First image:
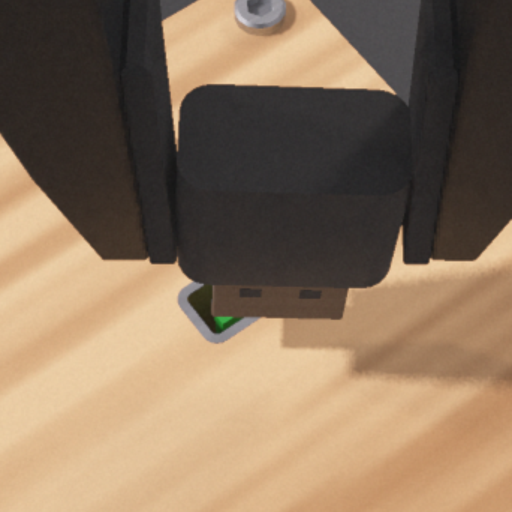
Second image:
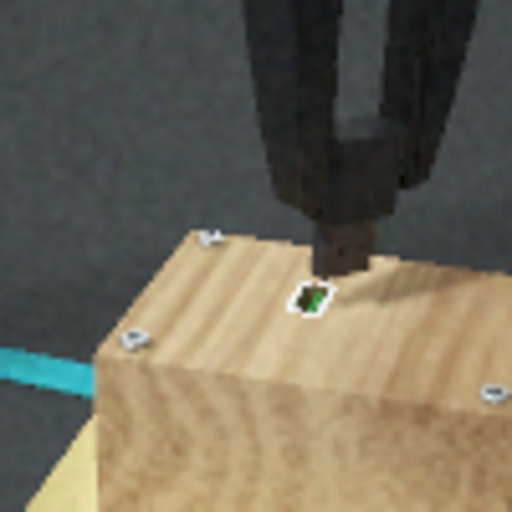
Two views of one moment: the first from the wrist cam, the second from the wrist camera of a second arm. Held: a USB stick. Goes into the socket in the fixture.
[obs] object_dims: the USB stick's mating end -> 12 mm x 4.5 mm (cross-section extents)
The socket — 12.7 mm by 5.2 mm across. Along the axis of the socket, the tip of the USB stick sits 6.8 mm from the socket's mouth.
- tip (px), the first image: x=277, y=296
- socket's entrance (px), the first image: x=253, y=282
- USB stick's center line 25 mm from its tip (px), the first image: x=292, y=165
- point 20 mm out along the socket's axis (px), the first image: x=250, y=176
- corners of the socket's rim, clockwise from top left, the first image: x=184, y=297, x=289, y=229, x=321, y=266, x=215, y=337
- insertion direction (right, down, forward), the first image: [-0.03, 0.50, 0.87]
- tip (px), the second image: x=339, y=272
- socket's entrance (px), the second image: x=310, y=298
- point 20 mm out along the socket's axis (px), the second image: x=317, y=201
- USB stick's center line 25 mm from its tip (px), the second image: x=357, y=148
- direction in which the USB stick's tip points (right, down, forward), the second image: [-0.15, 0.85, 0.51]
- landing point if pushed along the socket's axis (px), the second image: x=337, y=304
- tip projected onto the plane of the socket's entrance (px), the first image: x=277, y=328

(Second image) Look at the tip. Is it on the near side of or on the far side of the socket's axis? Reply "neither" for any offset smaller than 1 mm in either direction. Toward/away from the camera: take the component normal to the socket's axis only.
near side

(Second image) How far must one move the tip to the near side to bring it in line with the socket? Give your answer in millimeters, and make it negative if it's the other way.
-2.1

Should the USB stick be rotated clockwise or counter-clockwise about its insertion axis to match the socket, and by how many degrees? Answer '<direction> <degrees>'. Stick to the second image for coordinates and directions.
counter-clockwise 36.7
